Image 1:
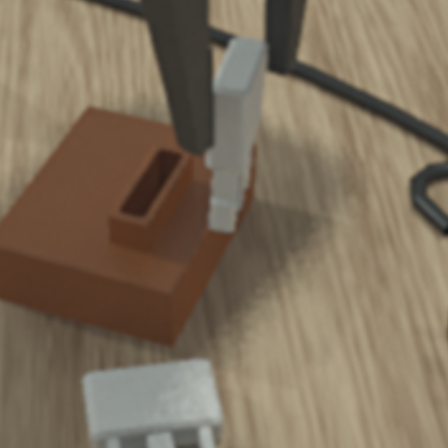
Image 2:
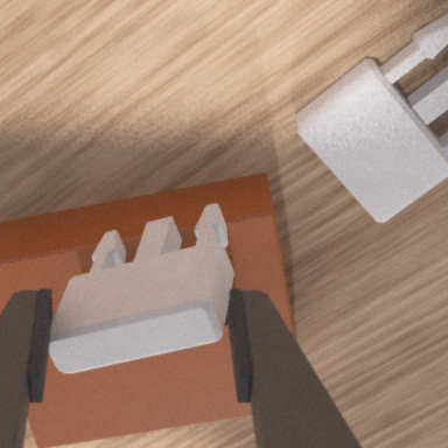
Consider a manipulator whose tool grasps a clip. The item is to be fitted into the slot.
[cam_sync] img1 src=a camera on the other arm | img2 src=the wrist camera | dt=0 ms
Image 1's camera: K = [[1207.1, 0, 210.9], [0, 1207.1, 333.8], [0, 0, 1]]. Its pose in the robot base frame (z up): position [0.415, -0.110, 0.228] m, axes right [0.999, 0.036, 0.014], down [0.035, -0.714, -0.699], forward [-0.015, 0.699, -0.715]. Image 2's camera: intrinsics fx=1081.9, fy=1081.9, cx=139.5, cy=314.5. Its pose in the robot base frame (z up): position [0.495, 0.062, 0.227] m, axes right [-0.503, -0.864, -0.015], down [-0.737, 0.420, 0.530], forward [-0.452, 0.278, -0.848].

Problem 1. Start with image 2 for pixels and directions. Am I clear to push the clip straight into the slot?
No. Swing the clip's rear end 9 deg right and 3 deg to the near side, pivoting on its leading end. Roll it 9 deg clockwise, as seen from its rear end. Shift the clip 0.7 mm left and 22.0 mm to the far side. Then push it straight in.
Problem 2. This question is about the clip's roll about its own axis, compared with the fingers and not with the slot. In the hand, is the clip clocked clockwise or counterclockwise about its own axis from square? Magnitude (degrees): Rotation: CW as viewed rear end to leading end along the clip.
counterclockwise, 22 deg
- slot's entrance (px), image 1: x=151, y=182
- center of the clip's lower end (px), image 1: x=229, y=205
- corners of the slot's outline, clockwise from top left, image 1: x=159, y=147, x=185, y=154, x=144, y=219, x=116, y=212
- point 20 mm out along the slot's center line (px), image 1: x=150, y=113
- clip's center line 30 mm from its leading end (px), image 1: x=238, y=86
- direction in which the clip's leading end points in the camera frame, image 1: [-0.06, 0.80, 0.59]
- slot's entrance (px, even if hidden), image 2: x=162, y=322
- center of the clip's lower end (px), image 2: x=164, y=230
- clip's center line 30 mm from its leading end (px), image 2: x=136, y=321
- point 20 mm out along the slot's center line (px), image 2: x=162, y=380
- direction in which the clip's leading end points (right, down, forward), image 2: [0.17, -0.56, 0.81]
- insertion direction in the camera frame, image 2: [0.01, -0.53, 0.85]
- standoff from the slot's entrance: 2.9 mm
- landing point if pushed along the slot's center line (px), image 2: x=164, y=222
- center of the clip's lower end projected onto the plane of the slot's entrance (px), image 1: x=229, y=215
